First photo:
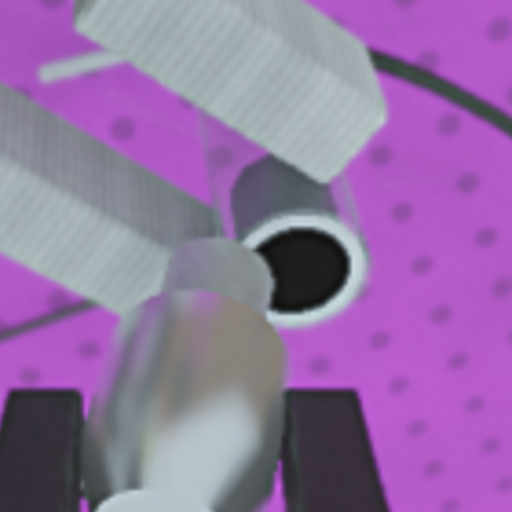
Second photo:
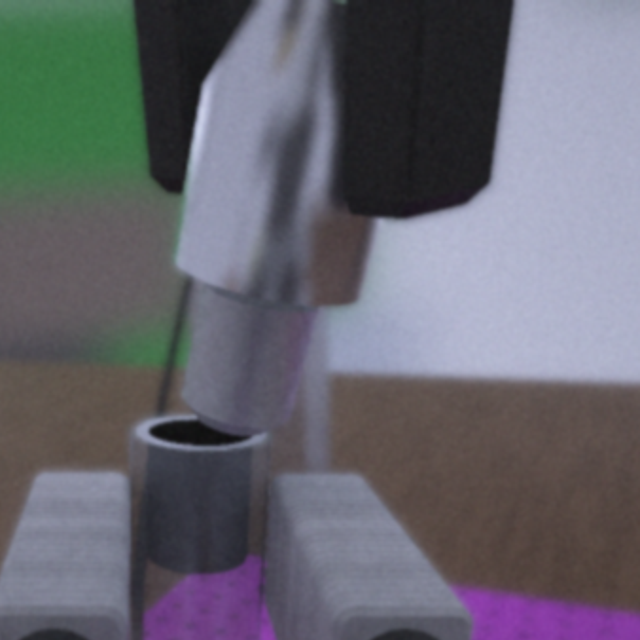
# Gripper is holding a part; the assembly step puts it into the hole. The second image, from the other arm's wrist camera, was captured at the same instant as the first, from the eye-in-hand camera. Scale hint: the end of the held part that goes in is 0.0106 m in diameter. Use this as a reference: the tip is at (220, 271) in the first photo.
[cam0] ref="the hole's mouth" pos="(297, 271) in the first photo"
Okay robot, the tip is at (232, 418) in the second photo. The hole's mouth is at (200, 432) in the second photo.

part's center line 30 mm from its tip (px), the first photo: (170, 490)
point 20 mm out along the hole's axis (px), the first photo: (326, 400)
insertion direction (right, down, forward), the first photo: [-0.07, -0.69, 0.72]
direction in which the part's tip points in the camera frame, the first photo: [0.16, -0.70, 0.70]
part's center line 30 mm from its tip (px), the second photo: (311, 77)
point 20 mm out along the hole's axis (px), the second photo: (206, 238)
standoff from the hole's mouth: 3.7 mm
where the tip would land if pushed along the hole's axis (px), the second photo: (231, 455)
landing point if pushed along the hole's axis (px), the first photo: (217, 249)
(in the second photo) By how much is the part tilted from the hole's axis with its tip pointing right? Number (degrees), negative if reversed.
-9.6
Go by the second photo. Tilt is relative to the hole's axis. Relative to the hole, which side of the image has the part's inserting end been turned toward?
Left
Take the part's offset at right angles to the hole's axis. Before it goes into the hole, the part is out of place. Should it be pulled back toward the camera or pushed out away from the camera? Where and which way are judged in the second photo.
Pushed out
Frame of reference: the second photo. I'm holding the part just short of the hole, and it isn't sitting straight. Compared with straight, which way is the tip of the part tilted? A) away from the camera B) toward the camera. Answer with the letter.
A
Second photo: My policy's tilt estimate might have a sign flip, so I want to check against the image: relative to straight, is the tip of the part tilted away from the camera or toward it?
The tip is tilted away from the camera.
